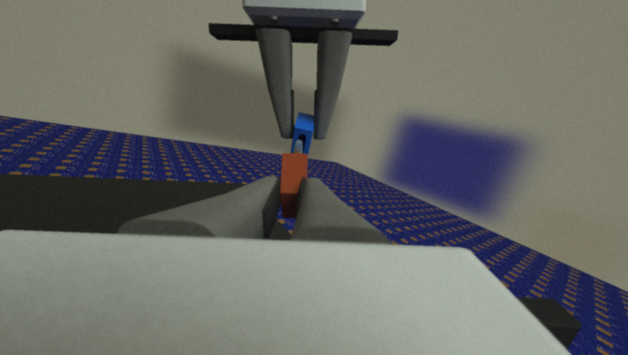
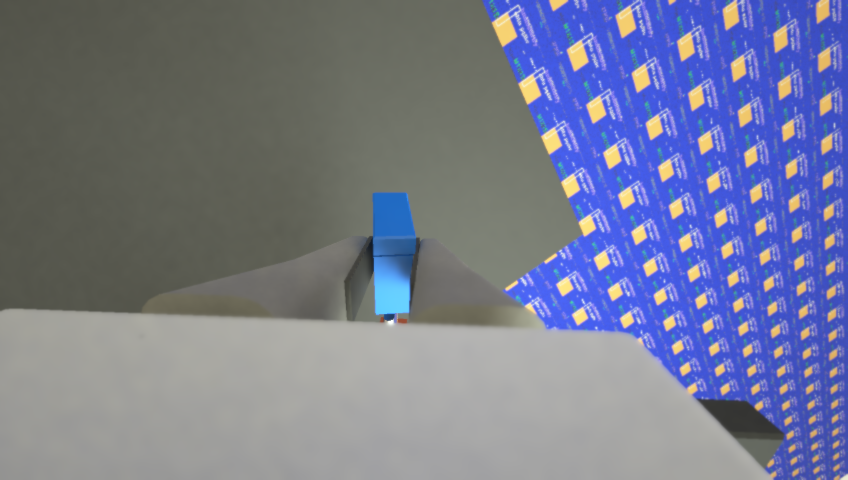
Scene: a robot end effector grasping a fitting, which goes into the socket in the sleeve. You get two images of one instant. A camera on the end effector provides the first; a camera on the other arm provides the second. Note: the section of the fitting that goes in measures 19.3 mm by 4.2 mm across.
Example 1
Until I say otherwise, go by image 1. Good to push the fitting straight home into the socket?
No. Roll the fitting 10° clockwise, as seen from its tail end. Then guide it straight in.

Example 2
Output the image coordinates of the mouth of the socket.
(300, 147)

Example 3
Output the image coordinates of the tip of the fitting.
(299, 153)

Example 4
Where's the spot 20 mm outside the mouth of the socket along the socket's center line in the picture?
(297, 162)

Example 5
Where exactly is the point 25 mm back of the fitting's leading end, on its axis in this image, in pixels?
(295, 174)

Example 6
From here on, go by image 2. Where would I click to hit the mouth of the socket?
(391, 285)

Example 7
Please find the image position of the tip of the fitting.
(391, 302)

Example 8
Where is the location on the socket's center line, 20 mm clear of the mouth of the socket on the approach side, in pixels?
(391, 319)

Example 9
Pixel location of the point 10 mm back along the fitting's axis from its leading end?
(391, 318)

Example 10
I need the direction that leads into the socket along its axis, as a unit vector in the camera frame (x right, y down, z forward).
[0.07, -0.80, -0.59]

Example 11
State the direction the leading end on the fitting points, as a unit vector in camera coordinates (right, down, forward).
[0.07, -0.80, -0.59]

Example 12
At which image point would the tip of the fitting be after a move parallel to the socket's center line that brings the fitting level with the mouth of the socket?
(391, 286)

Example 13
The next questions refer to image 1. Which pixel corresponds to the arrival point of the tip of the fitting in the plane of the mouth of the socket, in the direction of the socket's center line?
(300, 147)
